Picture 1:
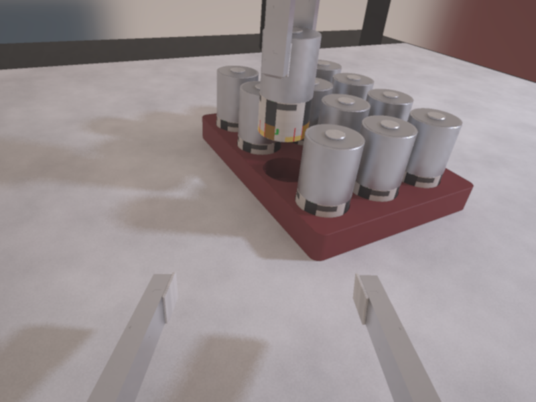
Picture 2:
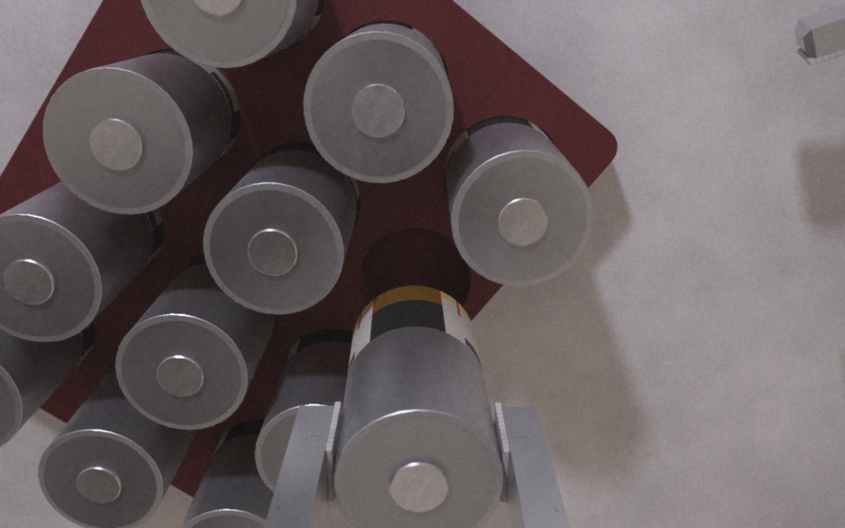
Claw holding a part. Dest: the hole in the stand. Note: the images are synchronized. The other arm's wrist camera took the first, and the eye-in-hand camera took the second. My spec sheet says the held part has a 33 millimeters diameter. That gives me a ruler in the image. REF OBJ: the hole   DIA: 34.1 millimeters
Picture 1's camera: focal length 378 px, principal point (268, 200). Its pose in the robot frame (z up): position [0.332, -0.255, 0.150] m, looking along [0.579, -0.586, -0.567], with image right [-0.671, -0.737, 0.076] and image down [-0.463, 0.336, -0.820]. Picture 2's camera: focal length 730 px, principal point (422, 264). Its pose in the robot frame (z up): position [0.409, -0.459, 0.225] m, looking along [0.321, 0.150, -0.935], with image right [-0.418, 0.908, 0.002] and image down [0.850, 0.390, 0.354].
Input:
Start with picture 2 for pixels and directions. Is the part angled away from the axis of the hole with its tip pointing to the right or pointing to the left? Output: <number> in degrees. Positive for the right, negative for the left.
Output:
-1

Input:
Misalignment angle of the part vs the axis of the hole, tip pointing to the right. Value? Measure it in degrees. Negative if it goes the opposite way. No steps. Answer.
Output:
-1

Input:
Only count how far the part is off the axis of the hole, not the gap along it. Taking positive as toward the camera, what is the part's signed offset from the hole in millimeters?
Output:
-6.4 mm

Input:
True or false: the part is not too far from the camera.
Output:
False
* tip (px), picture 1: (282, 130)
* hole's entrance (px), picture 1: (287, 169)
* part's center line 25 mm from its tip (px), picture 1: (286, 93)
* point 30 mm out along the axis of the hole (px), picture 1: (292, 129)
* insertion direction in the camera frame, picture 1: [-0.08, 0.82, 0.57]
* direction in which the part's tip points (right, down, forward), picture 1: [-0.07, 0.81, 0.59]
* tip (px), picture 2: (413, 341)
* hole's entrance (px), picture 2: (414, 281)
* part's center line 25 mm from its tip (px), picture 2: (415, 388)
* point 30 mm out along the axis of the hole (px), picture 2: (413, 324)
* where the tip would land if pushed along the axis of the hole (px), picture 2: (414, 300)
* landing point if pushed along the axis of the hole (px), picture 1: (278, 166)
